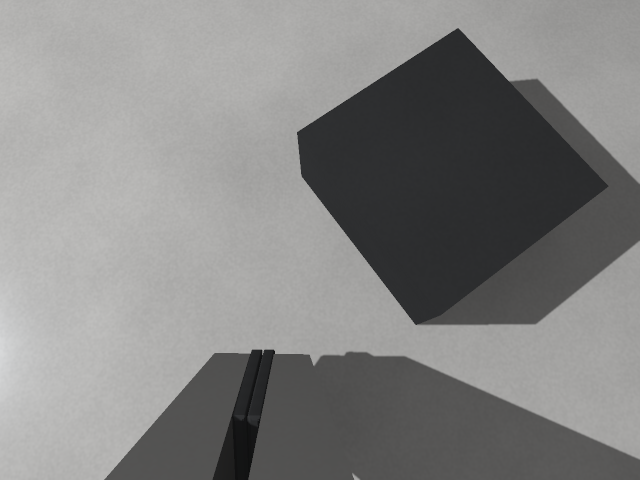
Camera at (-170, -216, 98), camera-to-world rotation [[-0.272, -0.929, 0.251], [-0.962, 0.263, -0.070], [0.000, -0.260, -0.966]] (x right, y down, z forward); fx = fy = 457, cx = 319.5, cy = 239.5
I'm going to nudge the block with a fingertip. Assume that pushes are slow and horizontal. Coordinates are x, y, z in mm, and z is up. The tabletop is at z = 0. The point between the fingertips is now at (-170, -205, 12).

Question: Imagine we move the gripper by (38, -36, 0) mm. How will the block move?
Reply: It slides, and turns clockwise by about 30° (seen from above).

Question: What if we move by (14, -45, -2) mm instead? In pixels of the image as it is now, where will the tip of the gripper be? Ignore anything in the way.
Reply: (469, 243)

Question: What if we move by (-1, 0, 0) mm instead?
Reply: (266, 388)

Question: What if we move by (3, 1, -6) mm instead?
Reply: (258, 368)
